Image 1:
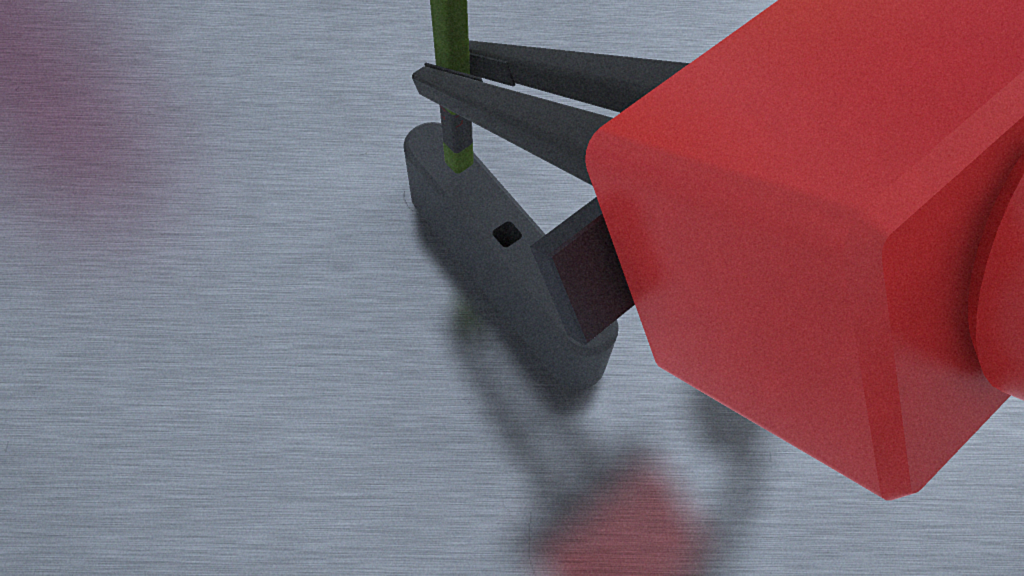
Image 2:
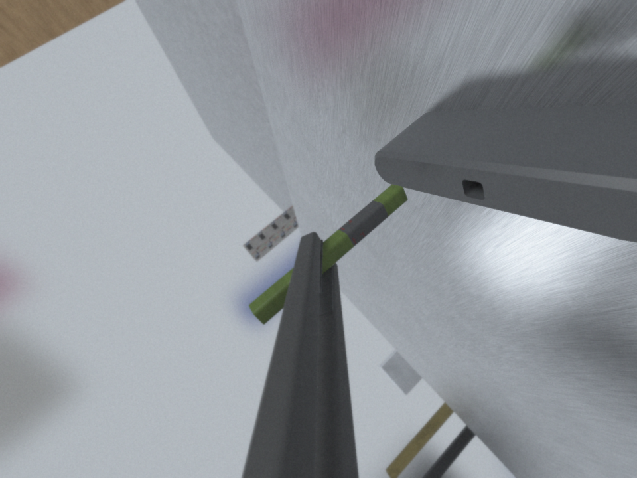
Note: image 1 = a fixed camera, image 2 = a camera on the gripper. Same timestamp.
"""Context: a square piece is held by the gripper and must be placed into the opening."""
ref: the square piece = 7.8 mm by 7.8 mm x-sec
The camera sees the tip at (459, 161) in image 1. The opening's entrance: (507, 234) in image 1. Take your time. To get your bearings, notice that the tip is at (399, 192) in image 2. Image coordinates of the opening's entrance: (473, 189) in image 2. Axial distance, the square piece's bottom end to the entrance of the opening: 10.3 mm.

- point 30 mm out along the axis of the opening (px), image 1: (509, 186)
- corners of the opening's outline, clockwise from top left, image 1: (490, 232), (509, 219), (524, 236), (504, 249)
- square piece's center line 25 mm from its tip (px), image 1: (456, 116)
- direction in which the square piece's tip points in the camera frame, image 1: [-0.02, 0.44, 0.90]
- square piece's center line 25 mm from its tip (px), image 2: (358, 227)
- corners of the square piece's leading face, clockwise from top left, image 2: (390, 183), (403, 185), (409, 200), (396, 197)
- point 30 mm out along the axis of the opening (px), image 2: (418, 241)
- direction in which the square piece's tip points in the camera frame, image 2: [0.75, -0.63, 0.19]
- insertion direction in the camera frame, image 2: [0.74, -0.64, 0.20]
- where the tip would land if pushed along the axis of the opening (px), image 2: (415, 178)
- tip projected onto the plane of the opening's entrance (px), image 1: (460, 178)
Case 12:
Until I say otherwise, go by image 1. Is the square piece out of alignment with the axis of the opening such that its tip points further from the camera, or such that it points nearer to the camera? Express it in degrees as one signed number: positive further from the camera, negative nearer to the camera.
-1
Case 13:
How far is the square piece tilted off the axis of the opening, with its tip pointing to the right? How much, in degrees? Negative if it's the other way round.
1
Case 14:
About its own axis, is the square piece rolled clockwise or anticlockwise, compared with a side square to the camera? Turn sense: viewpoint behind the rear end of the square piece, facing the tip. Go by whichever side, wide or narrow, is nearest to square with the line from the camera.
anticlockwise
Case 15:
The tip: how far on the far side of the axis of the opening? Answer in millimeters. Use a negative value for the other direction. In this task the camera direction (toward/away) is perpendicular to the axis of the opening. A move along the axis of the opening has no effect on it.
22.2
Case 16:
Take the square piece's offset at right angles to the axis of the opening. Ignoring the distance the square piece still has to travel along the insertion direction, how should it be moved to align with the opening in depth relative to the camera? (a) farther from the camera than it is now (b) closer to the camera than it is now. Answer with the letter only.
b
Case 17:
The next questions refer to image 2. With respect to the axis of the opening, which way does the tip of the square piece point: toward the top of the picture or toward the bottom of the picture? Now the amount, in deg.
1° down
